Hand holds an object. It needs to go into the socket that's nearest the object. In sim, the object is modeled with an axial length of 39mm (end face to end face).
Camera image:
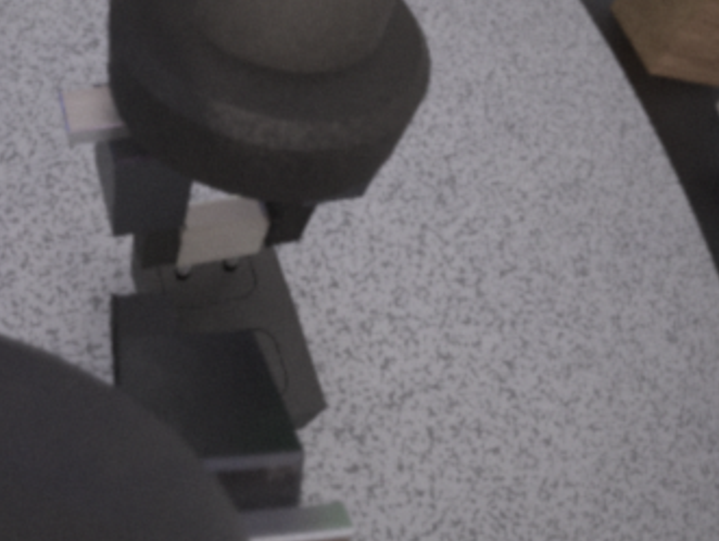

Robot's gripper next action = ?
It's lined up and straight, so guide it straight in.
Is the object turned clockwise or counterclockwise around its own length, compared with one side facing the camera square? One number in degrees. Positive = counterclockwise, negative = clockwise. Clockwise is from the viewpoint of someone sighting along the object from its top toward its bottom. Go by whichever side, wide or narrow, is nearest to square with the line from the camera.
29
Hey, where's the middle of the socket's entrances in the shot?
x=206, y=269
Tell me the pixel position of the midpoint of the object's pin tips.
x=206, y=266
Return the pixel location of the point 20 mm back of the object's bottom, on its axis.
x=214, y=239
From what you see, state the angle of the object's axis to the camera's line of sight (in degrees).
29
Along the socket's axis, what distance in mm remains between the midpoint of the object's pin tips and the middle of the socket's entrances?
3 mm
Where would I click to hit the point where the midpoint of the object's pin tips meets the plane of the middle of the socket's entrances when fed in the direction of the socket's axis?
x=205, y=269
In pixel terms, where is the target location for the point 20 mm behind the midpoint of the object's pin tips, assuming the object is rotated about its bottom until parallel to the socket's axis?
x=214, y=239
